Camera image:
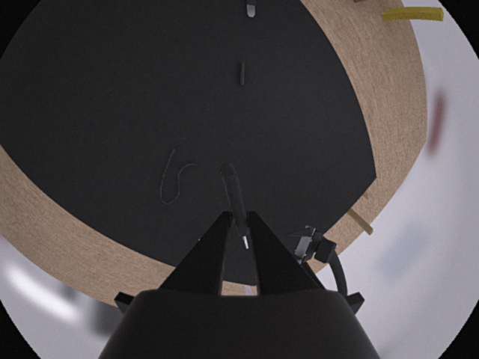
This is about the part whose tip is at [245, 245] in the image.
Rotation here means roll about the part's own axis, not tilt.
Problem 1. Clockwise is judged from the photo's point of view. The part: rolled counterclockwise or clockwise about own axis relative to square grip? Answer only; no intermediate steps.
counterclockwise
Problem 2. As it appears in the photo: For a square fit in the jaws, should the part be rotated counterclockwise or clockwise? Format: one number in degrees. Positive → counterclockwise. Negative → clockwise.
-16
